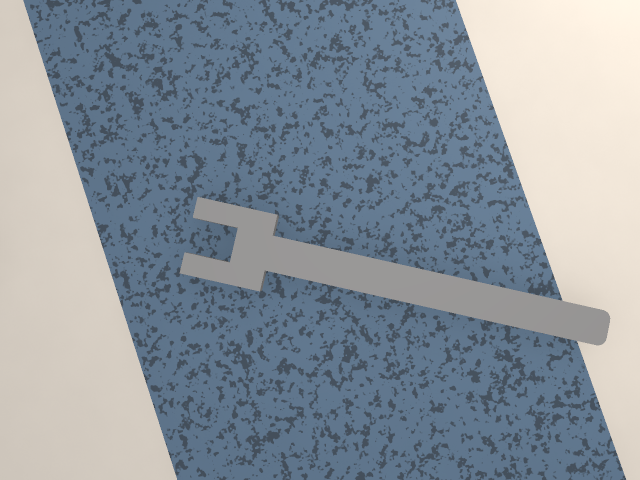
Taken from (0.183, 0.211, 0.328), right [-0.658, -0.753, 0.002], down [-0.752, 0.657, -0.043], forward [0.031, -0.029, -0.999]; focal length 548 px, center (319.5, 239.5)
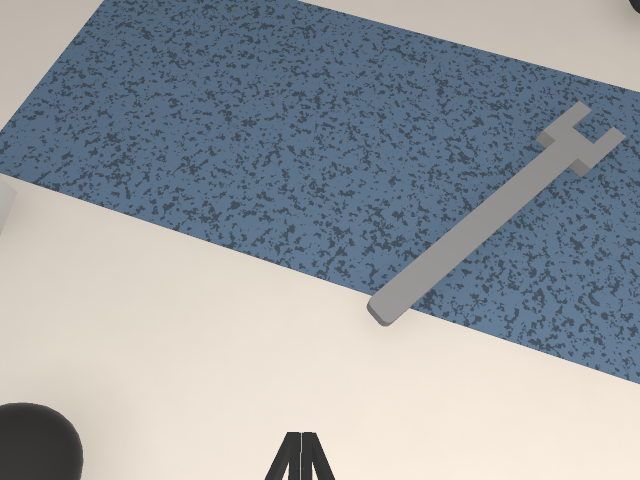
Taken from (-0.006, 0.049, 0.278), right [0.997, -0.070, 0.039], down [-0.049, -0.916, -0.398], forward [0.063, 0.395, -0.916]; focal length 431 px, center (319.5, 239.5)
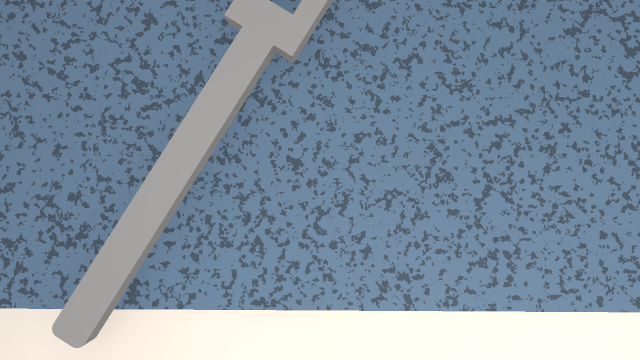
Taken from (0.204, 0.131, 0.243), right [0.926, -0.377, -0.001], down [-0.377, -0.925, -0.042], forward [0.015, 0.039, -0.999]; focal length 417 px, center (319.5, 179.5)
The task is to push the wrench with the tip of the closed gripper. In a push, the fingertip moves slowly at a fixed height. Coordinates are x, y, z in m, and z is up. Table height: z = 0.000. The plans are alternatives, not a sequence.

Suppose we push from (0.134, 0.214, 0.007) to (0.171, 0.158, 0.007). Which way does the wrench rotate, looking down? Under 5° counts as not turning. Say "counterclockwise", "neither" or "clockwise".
counterclockwise

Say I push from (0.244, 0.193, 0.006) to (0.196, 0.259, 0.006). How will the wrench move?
It slides, and turns counterclockwise by about 25° (seen from above).

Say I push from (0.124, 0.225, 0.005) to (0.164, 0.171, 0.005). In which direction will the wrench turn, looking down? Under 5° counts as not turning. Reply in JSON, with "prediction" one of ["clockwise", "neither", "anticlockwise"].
{"prediction": "anticlockwise"}

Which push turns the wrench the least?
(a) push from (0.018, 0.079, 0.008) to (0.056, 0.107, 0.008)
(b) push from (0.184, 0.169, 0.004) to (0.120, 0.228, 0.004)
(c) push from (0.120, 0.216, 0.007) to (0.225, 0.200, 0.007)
(a)

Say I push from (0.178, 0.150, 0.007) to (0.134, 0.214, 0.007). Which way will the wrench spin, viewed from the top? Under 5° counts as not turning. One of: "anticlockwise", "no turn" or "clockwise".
clockwise

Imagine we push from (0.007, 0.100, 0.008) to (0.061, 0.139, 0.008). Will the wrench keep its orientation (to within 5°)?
Yes

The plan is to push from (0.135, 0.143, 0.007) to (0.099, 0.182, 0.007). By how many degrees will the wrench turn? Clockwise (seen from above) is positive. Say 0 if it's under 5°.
18

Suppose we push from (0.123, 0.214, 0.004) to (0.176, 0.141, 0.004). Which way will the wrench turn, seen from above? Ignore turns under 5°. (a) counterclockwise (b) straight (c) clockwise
a
